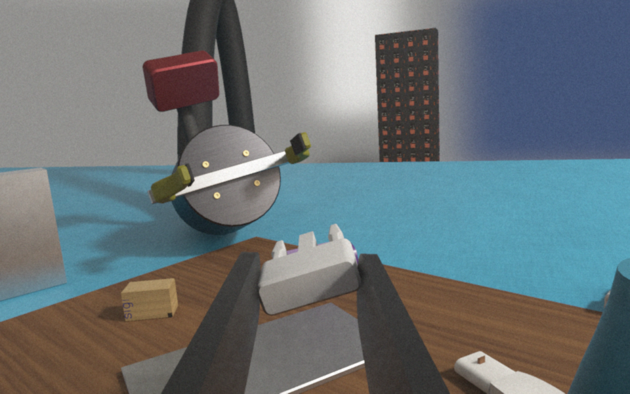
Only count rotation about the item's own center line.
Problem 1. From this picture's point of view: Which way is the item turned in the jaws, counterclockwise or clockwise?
Counterclockwise
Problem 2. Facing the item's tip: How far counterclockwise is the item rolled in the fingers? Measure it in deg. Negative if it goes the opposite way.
-19
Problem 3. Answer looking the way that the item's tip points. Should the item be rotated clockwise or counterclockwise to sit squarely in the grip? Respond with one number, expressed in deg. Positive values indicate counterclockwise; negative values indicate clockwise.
-19
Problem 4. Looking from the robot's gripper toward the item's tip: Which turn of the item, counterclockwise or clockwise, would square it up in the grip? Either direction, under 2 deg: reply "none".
Clockwise
